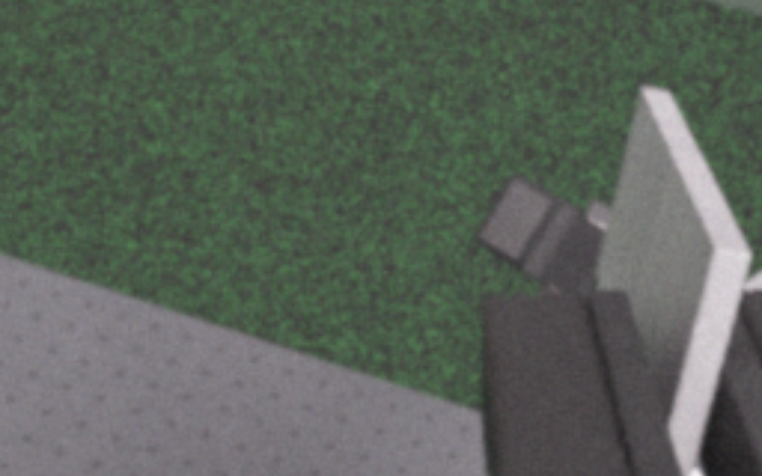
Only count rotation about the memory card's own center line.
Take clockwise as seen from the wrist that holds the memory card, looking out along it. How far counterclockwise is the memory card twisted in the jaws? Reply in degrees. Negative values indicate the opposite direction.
-13
